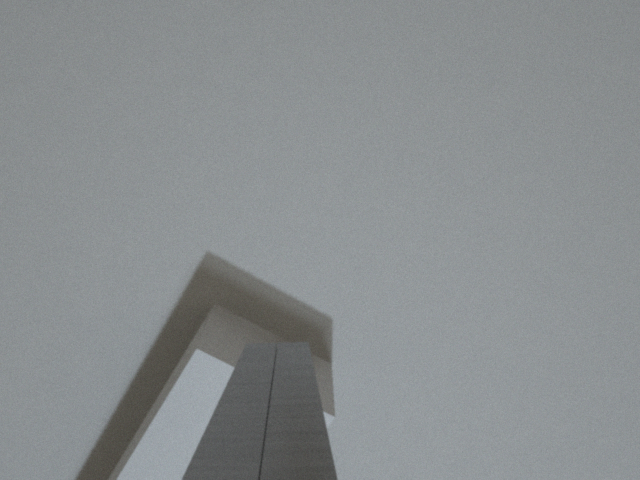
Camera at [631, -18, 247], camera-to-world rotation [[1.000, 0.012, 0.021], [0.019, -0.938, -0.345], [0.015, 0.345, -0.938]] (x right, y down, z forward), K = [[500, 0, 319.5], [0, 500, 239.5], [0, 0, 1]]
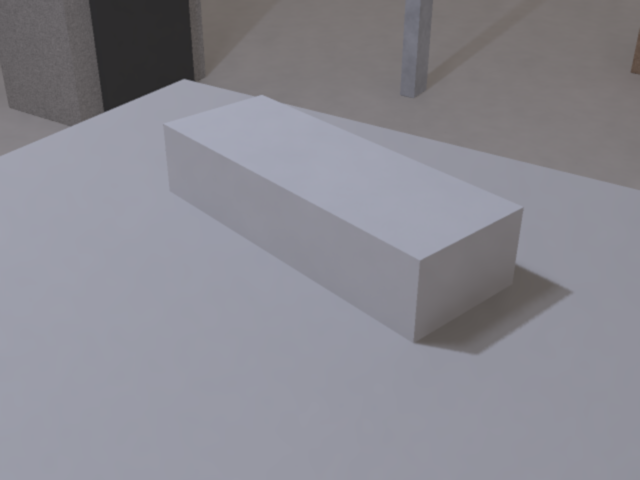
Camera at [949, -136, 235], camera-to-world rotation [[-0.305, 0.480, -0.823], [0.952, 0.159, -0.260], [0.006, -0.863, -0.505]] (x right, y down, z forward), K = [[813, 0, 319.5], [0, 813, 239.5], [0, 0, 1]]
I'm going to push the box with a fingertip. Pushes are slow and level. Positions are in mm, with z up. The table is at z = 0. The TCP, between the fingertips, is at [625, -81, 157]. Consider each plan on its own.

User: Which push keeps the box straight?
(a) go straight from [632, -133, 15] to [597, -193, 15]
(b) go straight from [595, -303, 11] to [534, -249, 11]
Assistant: (a)

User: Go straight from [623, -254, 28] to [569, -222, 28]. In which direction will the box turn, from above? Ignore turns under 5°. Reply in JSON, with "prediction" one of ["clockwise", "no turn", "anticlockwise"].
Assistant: {"prediction": "anticlockwise"}

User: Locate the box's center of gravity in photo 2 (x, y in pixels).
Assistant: [324, 198]
